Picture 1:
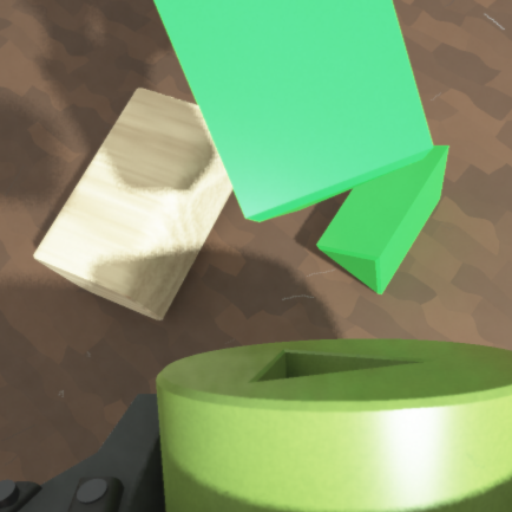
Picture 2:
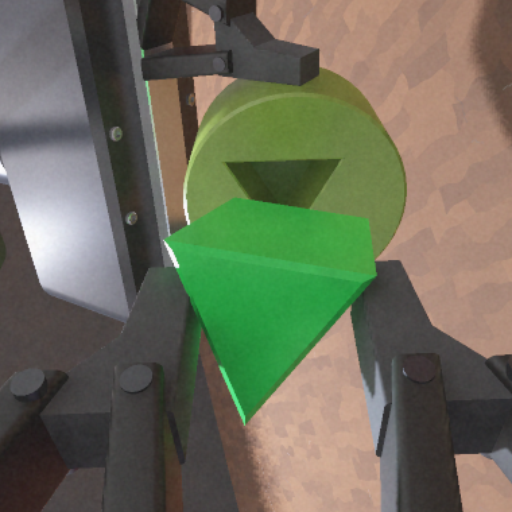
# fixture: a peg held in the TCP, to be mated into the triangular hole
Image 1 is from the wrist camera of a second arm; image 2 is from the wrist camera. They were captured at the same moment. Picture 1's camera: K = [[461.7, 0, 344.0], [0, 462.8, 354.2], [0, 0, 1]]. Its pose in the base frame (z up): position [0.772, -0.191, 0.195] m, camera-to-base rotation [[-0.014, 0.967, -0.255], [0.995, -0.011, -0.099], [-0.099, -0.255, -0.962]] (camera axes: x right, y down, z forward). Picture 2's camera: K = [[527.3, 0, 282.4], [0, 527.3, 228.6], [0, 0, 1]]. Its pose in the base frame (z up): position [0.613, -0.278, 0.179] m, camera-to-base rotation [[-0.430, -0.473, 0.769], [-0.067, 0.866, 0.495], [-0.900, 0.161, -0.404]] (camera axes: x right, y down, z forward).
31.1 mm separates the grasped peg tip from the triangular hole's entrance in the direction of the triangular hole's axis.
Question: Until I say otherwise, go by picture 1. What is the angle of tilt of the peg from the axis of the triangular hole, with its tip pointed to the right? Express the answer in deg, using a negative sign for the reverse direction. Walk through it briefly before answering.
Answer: Tip at (327, 197)
30 mm back along its center line: (263, 22)
If it were straight, that would be at (323, 23)
The difference has a component of 58.1 px to the left
At about 5.74 px/mm, that's 58.1 / 5.74 = 10.1 mm
Its rear end leans asin(10.1 / 30) = 20° that way, so its tip points to the right
Answer: +20

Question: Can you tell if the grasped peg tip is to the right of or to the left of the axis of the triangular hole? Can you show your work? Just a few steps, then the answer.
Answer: Tip at (327, 197), triangular hole at (326, 361)
Gap along the axis ≈ 31.1 mm
Pushed straight in, it lands at (330, 360)
Its miss has a component of 4.2 px to the right
Scale that way ≈ 5.08 px/mm
Offset = 4.2 / 5.08 = 0.8 mm
Answer: Right

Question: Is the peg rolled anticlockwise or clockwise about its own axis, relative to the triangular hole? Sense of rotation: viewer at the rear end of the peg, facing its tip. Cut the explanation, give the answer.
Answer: Clockwise

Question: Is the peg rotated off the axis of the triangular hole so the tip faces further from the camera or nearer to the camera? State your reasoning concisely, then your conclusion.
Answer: If it were straight, the peg would be seen about 100° from end-on
It's seen about 91° from end-on
Its rear end leans 100 - 91 = 9° nearer to the camera, so its tip points further from the camera
Answer: Further

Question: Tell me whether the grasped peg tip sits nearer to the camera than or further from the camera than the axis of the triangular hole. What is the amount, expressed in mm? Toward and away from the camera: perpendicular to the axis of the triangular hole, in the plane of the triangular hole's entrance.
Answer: Further, 1.7 mm
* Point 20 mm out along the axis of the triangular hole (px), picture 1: (324, 256)
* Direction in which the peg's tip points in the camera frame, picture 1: [0.35, 0.89, 0.29]
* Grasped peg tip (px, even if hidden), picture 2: (295, 244)
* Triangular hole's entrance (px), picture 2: (284, 191)
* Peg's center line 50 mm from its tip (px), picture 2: (265, 304)
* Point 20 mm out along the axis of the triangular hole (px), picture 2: (287, 222)
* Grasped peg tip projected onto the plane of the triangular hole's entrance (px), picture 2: (289, 193)

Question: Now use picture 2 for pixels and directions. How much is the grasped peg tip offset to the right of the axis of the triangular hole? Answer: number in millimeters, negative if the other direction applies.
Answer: +1.7
